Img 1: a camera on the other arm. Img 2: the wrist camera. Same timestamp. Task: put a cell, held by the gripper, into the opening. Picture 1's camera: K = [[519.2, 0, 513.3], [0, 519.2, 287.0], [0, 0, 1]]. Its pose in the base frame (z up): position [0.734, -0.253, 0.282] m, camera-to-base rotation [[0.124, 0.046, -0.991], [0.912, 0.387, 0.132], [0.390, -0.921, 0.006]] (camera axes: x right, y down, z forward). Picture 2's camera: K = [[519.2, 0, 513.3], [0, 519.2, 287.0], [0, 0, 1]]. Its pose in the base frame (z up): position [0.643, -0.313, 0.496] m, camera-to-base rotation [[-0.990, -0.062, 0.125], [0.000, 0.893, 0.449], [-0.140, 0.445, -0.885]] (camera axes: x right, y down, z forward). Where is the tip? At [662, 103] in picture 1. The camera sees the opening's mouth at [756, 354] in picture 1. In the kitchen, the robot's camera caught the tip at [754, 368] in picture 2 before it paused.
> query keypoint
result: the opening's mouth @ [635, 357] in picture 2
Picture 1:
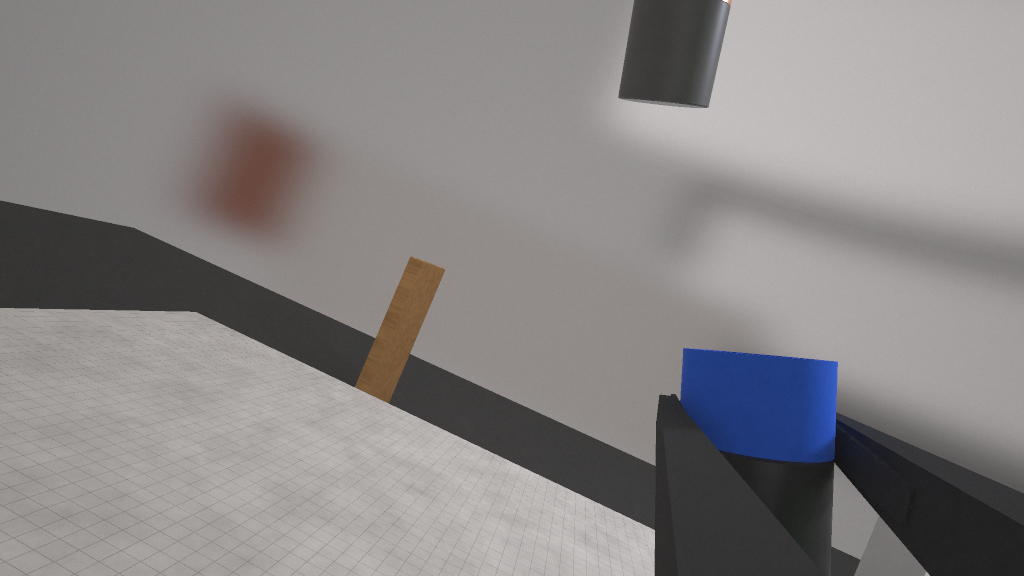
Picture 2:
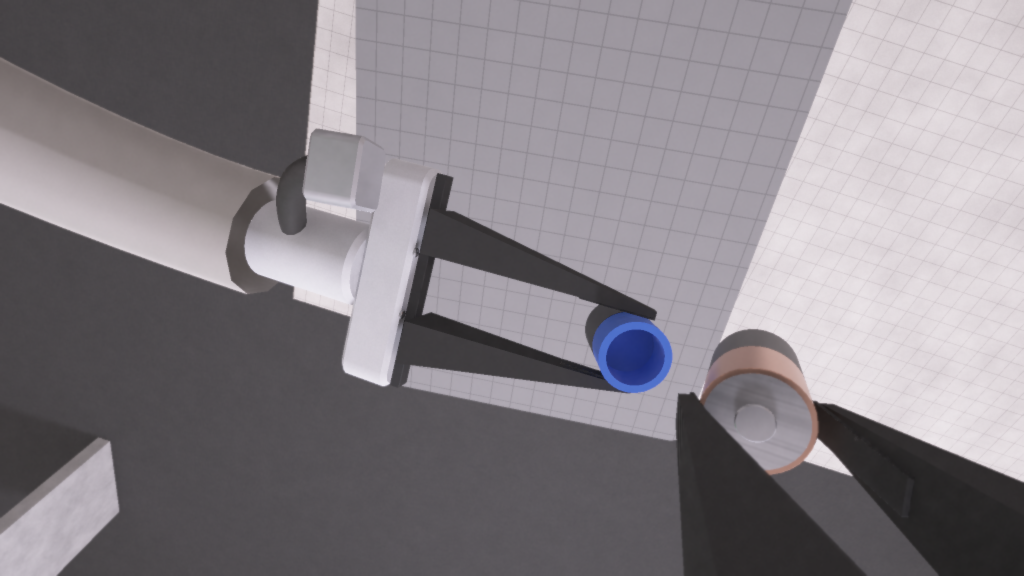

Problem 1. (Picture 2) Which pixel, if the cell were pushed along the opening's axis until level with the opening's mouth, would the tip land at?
[686, 319]
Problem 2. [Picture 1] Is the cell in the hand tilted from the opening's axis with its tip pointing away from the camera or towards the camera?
away
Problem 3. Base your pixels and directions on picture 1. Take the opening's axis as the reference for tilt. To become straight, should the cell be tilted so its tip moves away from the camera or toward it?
It should be tilted so its tip moves toward the camera.
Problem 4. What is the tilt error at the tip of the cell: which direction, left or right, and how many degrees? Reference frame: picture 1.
Left, 9°
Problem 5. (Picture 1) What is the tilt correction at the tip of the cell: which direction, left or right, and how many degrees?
Right, 9°
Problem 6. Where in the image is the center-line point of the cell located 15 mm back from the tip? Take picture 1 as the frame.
[672, 47]
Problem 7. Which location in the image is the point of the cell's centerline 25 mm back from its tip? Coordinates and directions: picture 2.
[754, 391]
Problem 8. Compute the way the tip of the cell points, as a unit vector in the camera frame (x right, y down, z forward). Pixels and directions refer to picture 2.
[0.41, -0.11, 0.90]
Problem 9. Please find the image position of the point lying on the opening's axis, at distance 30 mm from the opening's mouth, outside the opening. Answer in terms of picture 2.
[650, 379]
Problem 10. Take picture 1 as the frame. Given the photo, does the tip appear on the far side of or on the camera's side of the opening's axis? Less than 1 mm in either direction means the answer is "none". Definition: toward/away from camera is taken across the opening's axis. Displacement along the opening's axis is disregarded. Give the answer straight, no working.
far side
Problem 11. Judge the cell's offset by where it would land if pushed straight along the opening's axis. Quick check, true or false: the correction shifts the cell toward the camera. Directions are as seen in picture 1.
True
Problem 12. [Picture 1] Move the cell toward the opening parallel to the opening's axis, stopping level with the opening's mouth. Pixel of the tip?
[646, 344]
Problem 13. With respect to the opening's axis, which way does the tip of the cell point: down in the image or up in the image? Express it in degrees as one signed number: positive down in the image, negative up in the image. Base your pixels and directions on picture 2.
2
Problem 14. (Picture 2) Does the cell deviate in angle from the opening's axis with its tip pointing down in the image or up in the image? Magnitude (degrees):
2° down
